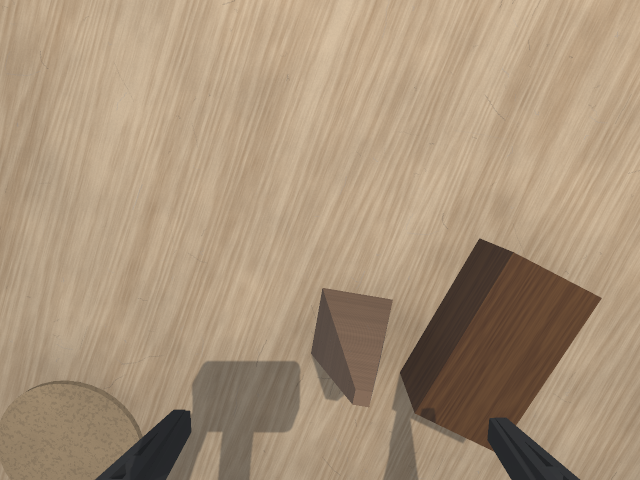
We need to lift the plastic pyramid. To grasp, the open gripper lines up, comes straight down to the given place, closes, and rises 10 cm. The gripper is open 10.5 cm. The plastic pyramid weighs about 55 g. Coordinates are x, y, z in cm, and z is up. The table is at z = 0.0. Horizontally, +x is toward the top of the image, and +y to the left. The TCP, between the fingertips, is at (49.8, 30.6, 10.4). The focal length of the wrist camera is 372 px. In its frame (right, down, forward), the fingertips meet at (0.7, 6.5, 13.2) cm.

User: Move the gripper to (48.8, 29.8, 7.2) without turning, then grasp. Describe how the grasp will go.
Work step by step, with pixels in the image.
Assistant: Open fingertips: (236, 394) and (473, 400)
Their height above the table: 7.2 cm
Way in: clear.
The fingers overlap it by 0.4 cm from their tips.
Width at the pads: 0.9 cm
Once gripped, the pads press on it about 15° from head-on.
Weight: about 55 g
Center of mass: (353, 342), 0.2 cm horizontally from the middle of where it's gripped
The pads can hold that.
Answer: It's held firmly, and lifts cleanly.

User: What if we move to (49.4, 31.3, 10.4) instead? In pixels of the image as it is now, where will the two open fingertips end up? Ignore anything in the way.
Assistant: (171, 431) and (465, 439)

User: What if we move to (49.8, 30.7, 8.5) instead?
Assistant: (204, 390) and (463, 396)
